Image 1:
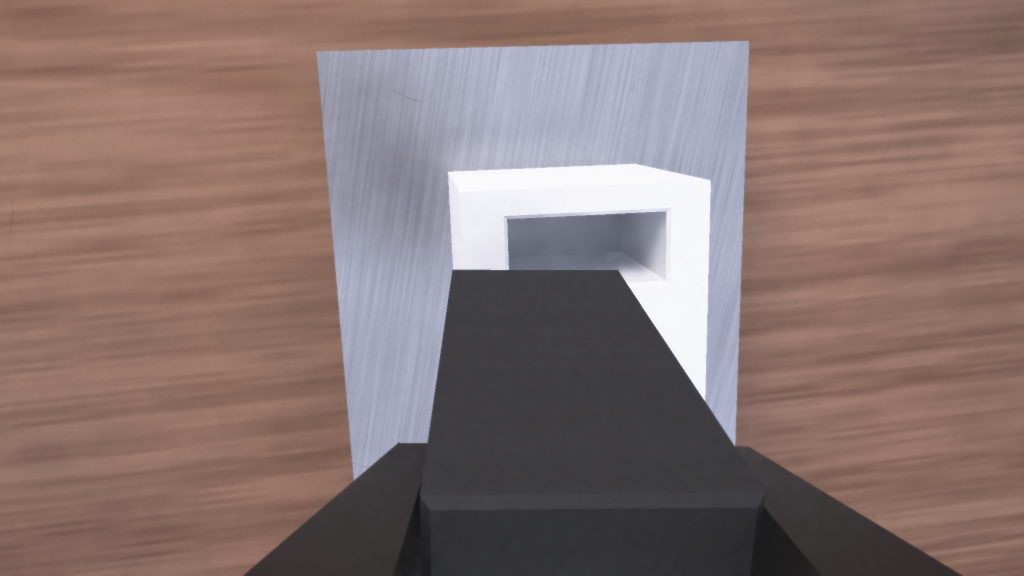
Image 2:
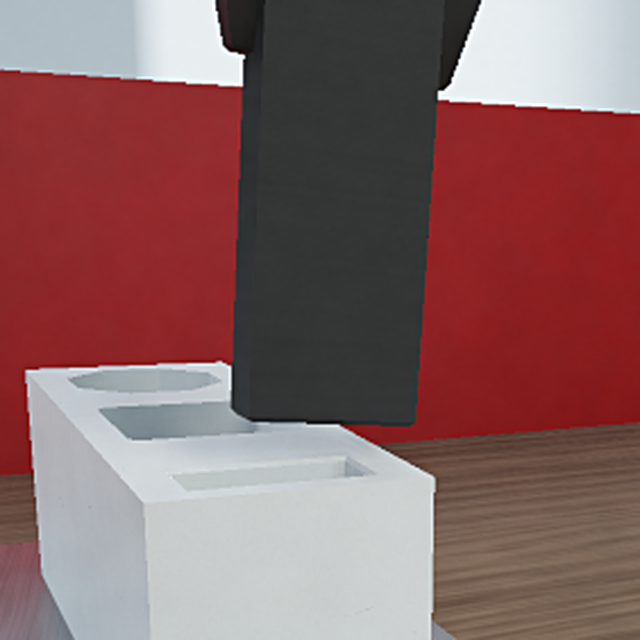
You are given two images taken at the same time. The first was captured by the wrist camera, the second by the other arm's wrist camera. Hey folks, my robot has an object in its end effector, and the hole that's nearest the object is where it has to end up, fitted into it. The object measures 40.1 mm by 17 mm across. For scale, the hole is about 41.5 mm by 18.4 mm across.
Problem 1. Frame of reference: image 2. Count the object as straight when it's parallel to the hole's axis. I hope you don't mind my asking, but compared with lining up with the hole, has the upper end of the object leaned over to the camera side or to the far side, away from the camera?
Far side
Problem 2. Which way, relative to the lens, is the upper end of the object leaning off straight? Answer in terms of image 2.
Away from the lens
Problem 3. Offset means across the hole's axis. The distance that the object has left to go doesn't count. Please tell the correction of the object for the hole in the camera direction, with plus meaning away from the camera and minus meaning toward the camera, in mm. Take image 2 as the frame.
-15 mm
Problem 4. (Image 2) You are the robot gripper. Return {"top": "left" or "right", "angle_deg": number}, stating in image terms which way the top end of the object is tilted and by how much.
{"top": "right", "angle_deg": 4}
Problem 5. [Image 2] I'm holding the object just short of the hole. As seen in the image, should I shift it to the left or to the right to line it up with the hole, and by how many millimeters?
To the left, 12 mm
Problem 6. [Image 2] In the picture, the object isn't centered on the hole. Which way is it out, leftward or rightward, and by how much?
Rightward, 12 mm
